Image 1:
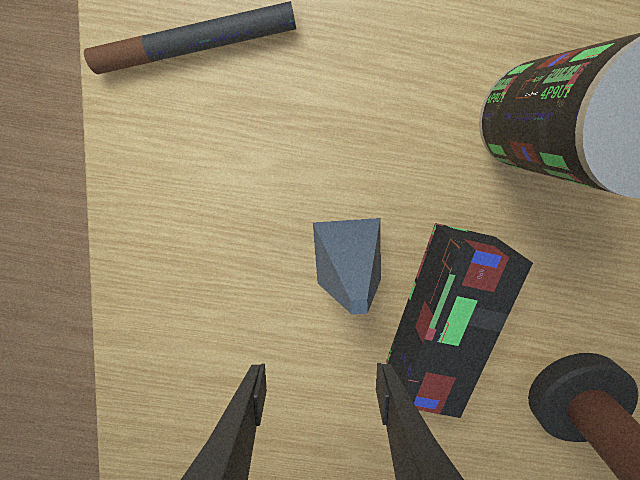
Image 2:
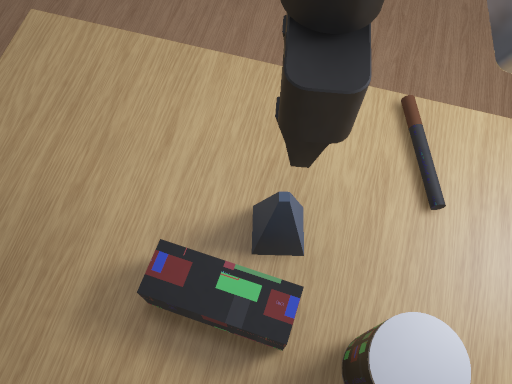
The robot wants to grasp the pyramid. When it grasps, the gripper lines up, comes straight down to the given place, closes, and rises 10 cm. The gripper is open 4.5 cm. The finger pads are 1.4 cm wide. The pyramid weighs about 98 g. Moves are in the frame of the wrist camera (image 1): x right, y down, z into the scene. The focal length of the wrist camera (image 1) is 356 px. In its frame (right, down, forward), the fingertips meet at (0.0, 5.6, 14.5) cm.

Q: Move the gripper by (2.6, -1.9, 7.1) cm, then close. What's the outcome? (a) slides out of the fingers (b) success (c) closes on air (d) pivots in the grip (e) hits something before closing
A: b

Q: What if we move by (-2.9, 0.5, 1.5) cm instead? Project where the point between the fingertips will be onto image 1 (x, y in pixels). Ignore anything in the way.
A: (257, 375)

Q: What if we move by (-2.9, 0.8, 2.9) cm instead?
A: (262, 370)
